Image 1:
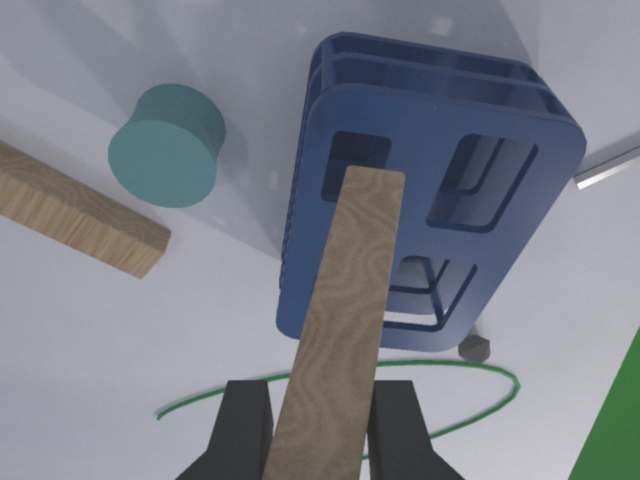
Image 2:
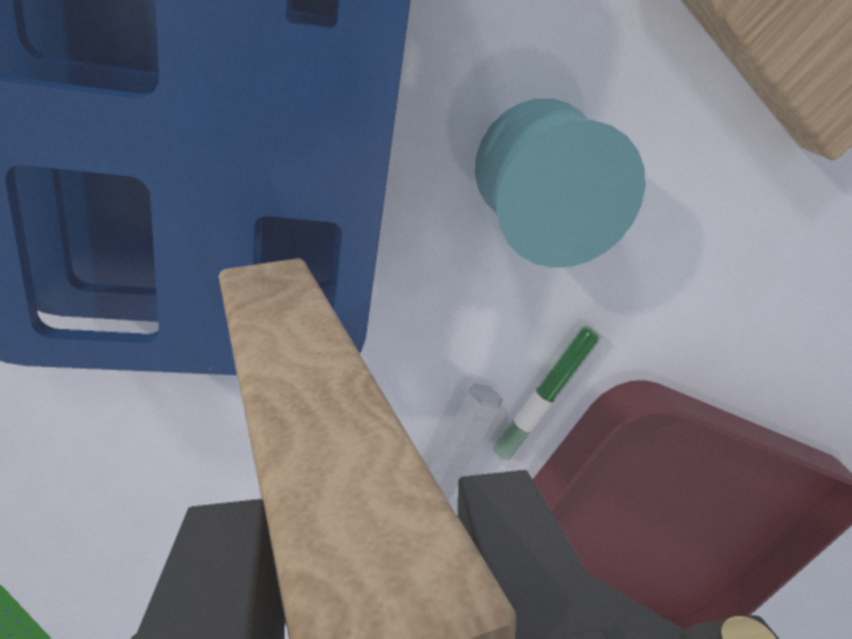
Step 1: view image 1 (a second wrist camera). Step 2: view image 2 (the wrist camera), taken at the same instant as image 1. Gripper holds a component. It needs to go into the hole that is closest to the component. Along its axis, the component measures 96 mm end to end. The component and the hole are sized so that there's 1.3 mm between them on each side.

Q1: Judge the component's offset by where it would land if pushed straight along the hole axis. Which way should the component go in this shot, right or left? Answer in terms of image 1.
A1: It should go left.
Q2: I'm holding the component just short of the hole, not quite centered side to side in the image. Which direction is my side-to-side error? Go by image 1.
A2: Rightward.
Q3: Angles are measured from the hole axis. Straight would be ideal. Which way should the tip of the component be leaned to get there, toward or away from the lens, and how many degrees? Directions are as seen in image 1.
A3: Away from the lens, 4°
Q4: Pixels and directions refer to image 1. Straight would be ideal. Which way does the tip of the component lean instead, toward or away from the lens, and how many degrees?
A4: Toward the lens, 4°
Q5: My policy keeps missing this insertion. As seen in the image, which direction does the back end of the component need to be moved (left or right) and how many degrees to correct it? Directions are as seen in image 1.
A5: Right, 13 degrees
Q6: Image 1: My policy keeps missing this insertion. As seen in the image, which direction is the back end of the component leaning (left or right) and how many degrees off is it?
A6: Left, 13 degrees
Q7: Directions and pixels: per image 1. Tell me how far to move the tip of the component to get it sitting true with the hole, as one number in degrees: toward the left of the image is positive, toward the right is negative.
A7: 13°
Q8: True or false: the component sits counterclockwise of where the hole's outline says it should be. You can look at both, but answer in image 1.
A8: True.
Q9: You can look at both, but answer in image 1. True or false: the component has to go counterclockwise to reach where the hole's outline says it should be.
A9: False.
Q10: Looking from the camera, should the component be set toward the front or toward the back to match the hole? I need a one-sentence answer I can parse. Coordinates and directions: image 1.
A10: It should be set toward the back.
